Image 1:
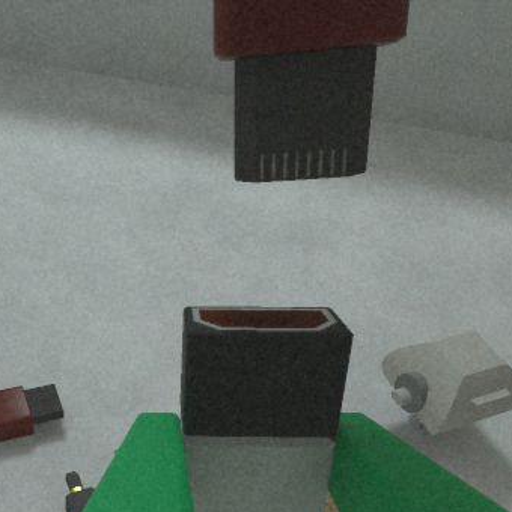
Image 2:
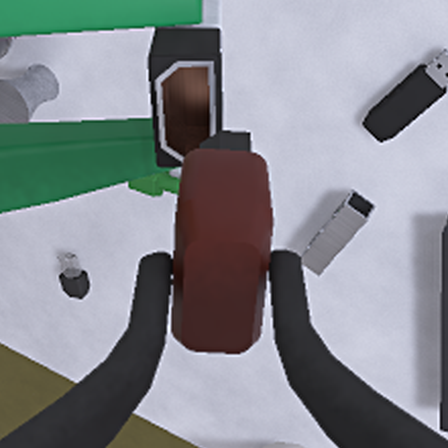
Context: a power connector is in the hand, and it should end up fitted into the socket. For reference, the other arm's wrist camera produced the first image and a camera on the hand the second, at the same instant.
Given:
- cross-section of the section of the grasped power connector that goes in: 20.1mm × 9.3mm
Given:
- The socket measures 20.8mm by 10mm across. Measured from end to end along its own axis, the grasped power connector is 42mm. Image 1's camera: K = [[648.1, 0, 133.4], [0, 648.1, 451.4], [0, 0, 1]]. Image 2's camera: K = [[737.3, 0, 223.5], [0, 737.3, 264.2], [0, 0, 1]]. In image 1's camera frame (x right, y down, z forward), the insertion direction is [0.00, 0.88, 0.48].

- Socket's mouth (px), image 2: (186, 114)
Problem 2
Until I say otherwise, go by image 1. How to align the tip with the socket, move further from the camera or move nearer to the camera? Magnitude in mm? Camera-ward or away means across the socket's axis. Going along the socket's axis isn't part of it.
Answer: 8 mm nearer
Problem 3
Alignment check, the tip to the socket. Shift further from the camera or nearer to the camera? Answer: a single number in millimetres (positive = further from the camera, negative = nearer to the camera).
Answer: -8
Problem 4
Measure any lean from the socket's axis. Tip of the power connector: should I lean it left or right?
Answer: Left.
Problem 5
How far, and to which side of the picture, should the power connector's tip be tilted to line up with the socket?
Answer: 4.1° to the left
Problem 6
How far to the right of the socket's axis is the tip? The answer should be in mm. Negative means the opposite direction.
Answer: 3
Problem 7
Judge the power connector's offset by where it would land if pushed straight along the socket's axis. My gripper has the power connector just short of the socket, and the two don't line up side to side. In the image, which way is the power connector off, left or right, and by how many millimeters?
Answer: Right, 3 mm
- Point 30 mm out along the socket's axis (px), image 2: (179, 181)
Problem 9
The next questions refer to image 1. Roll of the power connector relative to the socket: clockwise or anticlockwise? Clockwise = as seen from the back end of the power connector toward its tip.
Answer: Clockwise
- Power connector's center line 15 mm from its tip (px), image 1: (303, 66)
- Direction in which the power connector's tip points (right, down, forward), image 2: [0.01, -0.51, 0.86]
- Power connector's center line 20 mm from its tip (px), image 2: (221, 227)
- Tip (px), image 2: (222, 179)
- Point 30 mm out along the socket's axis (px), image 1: (284, 112)
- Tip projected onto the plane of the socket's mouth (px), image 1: (284, 306)
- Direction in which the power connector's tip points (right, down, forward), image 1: [0.07, 0.88, 0.48]
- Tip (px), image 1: (298, 176)
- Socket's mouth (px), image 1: (263, 318)
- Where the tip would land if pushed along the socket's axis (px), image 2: (222, 133)
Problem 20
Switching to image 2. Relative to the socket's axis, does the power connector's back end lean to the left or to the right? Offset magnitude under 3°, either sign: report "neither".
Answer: neither
